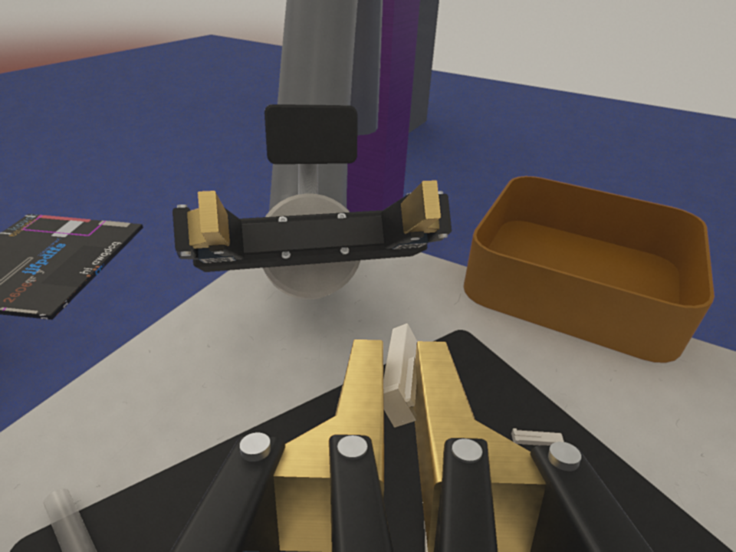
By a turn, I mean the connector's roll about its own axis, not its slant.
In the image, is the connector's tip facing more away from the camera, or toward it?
away

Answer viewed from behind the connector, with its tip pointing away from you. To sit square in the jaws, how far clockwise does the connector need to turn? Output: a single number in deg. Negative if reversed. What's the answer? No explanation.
29

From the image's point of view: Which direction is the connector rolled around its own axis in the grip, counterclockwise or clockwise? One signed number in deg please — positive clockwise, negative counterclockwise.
-29
